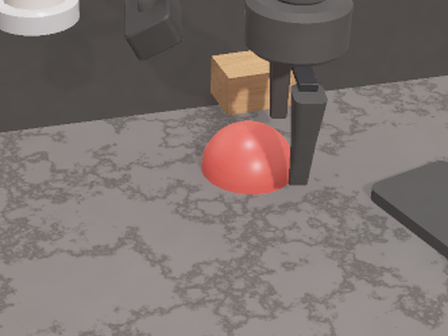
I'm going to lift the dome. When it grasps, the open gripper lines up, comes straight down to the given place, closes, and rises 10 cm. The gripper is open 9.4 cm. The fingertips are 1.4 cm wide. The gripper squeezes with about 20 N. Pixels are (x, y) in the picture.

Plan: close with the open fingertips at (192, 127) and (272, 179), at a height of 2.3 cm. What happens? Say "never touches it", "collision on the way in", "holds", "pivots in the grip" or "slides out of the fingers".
slides out of the fingers
